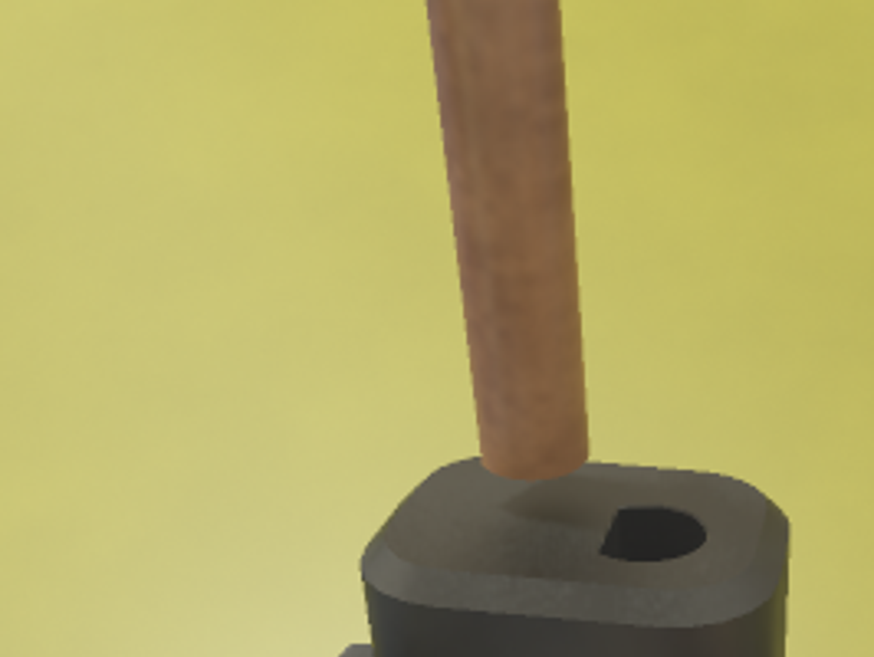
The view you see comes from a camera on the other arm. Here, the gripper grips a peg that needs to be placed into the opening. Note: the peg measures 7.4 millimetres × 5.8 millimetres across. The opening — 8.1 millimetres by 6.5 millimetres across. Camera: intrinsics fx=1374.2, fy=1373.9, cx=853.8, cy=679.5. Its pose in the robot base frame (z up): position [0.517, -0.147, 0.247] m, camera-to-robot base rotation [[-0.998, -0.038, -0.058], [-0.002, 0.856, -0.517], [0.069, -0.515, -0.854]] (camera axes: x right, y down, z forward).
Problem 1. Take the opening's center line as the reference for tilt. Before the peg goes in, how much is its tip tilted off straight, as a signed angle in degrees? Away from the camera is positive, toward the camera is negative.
+5°

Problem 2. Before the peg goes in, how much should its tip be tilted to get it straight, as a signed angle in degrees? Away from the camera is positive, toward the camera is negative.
-5°

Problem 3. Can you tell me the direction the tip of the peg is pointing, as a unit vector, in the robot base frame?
[0.00, 0.35, -0.94]

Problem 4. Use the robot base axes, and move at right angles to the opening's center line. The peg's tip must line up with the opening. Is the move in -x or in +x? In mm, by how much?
-x, 7.9 mm

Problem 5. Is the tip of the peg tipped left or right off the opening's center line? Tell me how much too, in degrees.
right, 1°

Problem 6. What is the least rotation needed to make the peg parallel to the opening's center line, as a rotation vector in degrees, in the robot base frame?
[5, 0, 0]

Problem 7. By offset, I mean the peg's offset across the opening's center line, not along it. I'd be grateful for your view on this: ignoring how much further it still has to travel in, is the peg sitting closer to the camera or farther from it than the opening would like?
farther

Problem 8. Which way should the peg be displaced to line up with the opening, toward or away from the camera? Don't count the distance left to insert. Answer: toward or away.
toward

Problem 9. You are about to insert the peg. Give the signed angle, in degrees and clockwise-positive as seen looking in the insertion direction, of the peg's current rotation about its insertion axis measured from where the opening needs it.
+21°

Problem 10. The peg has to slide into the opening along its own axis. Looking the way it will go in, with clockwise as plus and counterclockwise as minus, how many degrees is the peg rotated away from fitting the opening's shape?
+21°

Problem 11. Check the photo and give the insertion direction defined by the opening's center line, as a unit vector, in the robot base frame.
[0.00, 0.43, -0.90]
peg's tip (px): (534,452)
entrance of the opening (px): (645,531)
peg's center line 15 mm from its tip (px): (514,237)
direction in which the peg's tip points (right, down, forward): [-0.06, 0.78, 0.62]
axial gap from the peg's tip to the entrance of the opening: 3.2 mm
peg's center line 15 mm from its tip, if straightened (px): (519,229)
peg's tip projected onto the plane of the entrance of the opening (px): (537,496)
